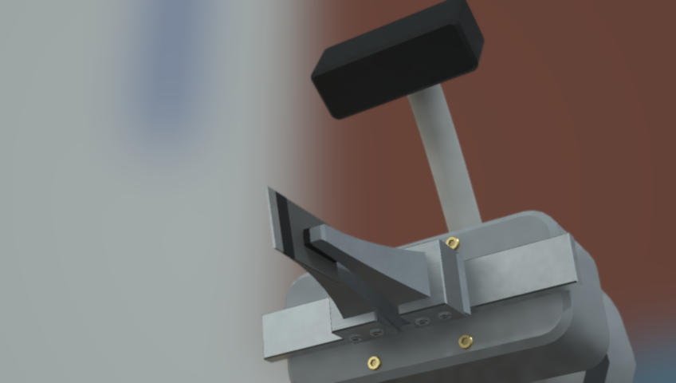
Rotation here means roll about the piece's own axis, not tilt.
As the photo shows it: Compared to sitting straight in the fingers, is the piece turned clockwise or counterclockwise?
Counterclockwise

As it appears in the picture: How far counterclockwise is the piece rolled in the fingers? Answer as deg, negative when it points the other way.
+5
